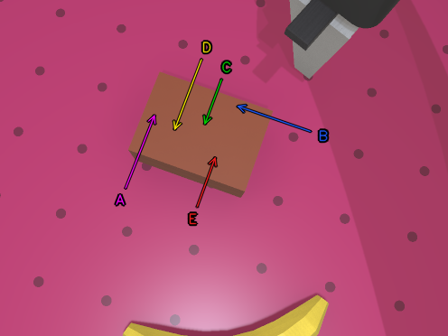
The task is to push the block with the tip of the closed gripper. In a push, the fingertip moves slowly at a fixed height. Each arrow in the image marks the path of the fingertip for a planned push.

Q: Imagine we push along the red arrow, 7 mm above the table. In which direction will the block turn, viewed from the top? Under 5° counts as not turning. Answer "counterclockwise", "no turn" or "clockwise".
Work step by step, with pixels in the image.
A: The push goes from (197, 206) to (215, 158).
In the image, it goes mostly up.
The center of mass is at (201, 136).
The push's line passes right of the center of mass.
Pushing up, right of the center of mass, turns it counterclockwise.
Answer: counterclockwise
